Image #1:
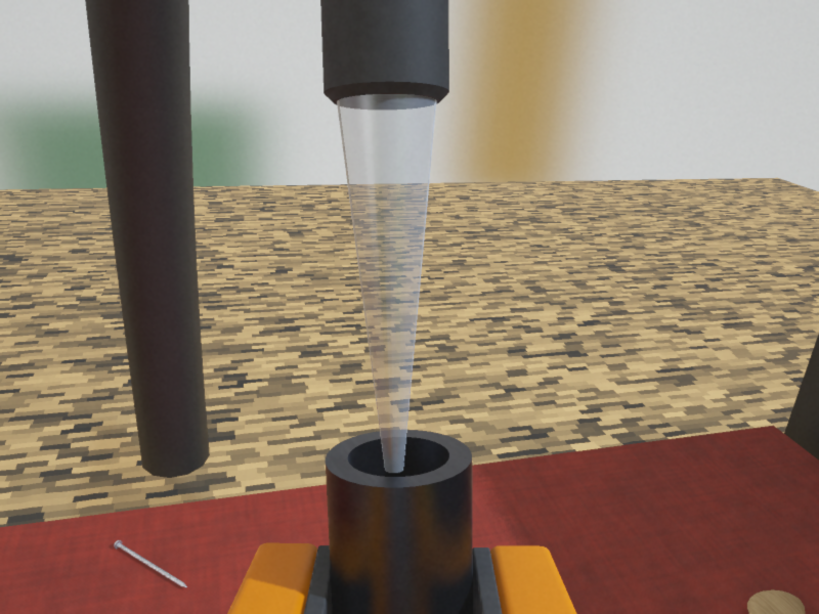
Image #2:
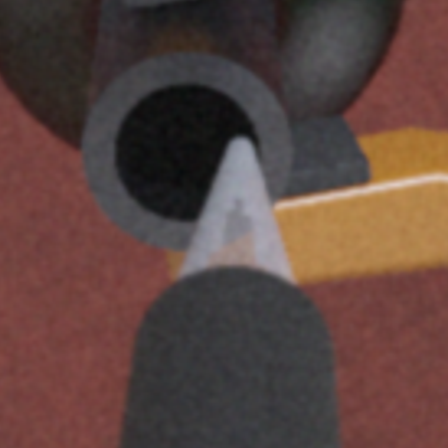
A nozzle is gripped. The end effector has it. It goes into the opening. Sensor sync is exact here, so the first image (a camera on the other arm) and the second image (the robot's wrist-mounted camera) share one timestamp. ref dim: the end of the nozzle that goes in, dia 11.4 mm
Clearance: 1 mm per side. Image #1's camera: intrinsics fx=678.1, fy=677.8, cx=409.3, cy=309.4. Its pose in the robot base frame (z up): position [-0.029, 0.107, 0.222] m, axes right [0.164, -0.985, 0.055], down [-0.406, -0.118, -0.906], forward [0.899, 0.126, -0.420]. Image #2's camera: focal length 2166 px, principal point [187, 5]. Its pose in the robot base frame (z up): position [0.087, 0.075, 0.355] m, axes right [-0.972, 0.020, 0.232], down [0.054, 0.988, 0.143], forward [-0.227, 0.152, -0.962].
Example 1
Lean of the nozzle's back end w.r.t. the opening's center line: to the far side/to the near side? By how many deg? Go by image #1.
2° to the far side

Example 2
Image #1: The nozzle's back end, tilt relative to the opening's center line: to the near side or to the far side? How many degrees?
2° to the far side

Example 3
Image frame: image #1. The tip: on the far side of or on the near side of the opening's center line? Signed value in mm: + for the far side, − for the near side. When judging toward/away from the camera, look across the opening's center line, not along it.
-5

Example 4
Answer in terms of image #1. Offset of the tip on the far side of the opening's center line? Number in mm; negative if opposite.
-5
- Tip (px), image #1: [394, 469]
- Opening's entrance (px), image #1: [398, 455]
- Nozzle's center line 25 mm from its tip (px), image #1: [390, 267]
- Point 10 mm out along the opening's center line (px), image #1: [396, 381]
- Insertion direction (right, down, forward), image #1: [0.02, 0.98, 0.18]
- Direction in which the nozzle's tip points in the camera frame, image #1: [0.02, 0.99, 0.15]
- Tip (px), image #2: [240, 150]
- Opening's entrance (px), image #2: [187, 153]
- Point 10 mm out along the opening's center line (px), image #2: [187, 191]
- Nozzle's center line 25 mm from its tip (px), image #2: [236, 253]
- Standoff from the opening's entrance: 0 mm
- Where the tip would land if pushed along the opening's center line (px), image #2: [240, 149]
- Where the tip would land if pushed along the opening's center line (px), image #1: [394, 470]

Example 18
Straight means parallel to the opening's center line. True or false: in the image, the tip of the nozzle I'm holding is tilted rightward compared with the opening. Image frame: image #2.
True
